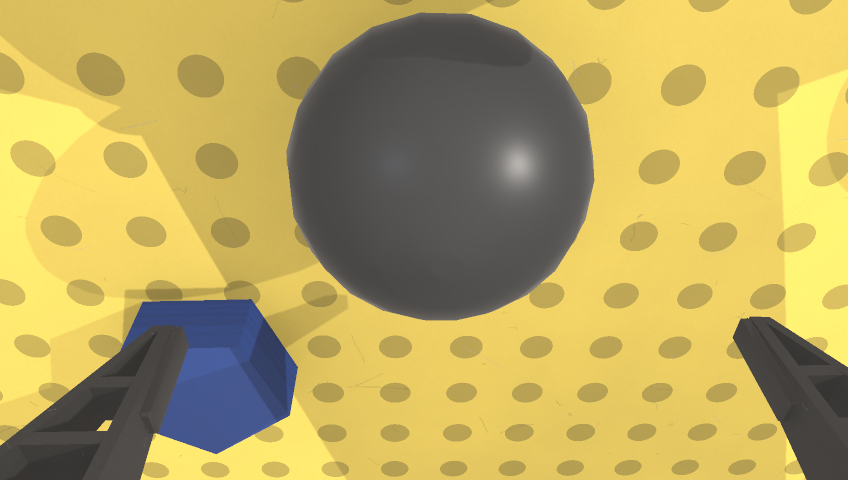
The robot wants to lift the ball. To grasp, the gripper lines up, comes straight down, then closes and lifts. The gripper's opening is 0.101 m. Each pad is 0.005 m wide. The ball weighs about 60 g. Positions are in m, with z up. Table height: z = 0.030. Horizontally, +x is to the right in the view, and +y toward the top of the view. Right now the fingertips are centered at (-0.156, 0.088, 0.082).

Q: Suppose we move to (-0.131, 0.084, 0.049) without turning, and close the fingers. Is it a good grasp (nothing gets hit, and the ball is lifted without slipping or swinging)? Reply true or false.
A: false
